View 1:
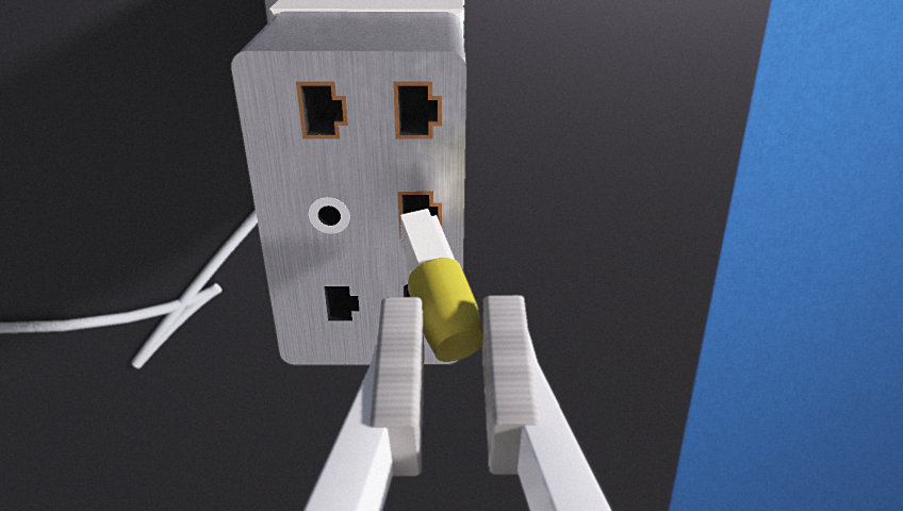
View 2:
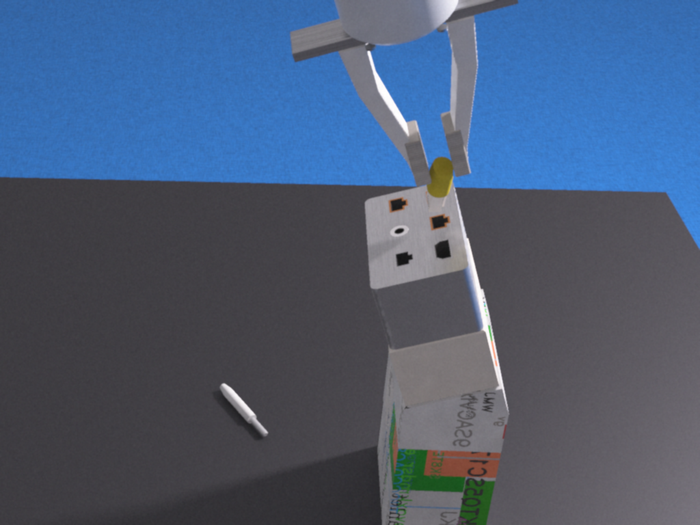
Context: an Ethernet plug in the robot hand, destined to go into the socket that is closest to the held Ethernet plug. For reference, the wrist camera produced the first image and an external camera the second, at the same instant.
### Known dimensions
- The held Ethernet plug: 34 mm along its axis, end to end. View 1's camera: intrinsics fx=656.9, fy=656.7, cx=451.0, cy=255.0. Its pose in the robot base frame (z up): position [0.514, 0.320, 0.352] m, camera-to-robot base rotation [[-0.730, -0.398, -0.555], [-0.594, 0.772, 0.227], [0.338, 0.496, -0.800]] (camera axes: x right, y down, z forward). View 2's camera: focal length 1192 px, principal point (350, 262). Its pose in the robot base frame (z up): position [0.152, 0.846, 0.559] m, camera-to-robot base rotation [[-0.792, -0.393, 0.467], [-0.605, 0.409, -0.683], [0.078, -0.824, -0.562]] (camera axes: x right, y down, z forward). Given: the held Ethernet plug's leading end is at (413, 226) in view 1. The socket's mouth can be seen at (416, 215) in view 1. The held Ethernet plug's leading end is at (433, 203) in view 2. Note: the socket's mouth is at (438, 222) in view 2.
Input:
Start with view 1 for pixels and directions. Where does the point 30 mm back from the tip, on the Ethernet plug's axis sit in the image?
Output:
(454, 331)
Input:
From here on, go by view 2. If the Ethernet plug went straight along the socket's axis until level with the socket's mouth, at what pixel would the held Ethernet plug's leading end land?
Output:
(437, 219)
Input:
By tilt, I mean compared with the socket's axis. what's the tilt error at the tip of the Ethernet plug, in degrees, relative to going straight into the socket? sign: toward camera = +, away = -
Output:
-25°
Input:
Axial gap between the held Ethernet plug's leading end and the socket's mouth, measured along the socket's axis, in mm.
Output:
10.7 mm
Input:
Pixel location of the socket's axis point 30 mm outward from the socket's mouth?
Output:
(426, 176)
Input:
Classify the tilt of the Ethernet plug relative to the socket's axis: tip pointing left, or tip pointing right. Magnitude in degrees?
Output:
left, 17°
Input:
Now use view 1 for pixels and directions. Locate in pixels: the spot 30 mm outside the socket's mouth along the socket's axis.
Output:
(411, 281)
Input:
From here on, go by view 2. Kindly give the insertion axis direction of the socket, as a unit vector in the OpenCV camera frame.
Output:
[0.25, 0.80, 0.55]
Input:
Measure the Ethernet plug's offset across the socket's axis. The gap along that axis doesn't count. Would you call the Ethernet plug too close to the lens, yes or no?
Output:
No
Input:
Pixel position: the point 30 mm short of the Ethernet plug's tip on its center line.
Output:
(442, 170)
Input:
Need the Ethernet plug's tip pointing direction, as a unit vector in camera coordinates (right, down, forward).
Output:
[-0.10, 0.54, 0.83]
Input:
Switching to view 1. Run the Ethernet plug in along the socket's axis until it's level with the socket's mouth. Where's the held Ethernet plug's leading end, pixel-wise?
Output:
(415, 205)
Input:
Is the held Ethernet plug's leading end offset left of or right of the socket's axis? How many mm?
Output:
left, 0.4 mm
